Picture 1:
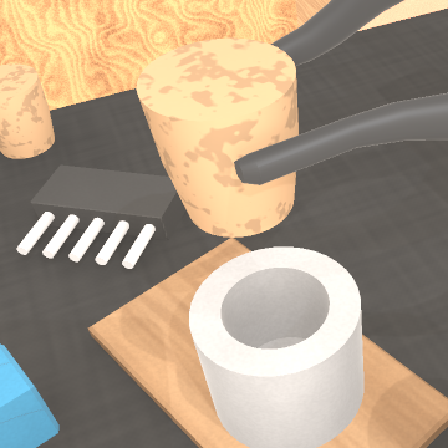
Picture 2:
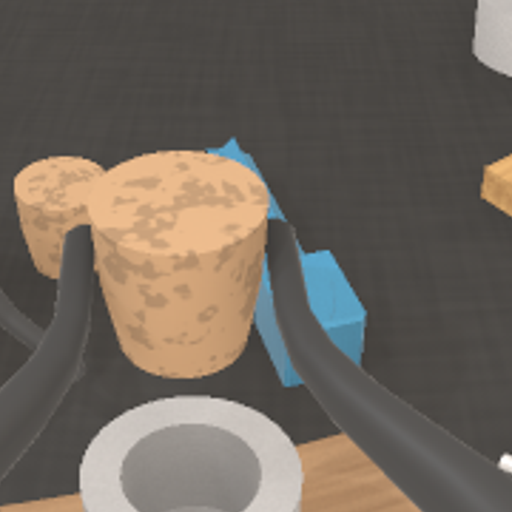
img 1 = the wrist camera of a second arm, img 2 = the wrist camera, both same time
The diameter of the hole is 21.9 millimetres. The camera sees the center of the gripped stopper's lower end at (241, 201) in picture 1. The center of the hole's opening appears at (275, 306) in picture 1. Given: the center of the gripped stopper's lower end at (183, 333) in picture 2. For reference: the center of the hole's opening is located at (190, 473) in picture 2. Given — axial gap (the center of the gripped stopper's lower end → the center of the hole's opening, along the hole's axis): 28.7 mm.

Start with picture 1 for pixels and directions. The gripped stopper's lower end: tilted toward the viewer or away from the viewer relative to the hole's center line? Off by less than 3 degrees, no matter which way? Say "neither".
neither
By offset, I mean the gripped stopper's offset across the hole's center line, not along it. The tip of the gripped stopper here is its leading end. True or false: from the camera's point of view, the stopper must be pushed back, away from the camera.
True
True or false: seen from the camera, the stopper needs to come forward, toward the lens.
False
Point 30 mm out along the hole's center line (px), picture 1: (254, 189)
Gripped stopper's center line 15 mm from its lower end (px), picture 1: (226, 126)
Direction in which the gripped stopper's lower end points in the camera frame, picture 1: [0.03, 0.69, 0.72]
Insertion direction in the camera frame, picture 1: [0.03, 0.69, 0.72]
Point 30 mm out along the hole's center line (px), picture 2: (185, 340)
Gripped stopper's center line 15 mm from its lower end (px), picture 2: (180, 251)
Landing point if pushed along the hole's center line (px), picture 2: (188, 460)
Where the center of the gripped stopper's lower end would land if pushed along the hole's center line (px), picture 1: (263, 312)
